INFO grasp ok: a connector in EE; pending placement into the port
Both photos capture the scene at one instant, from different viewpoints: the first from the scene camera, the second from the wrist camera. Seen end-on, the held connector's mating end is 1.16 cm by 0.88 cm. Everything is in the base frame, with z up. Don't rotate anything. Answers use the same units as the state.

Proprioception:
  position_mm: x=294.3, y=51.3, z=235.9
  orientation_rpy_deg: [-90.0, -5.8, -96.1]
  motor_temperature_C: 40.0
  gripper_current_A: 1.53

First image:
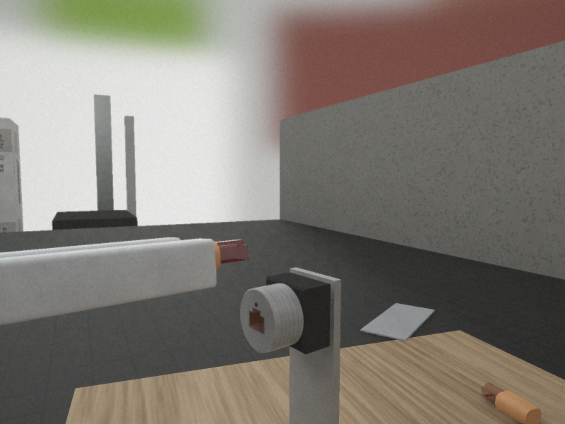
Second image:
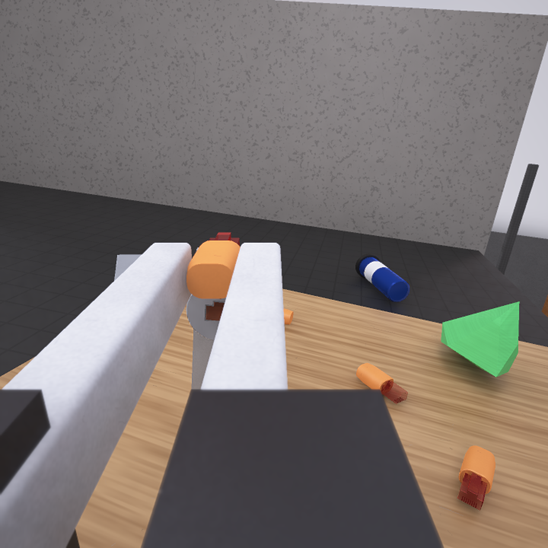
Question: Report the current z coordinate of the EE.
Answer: 235.9
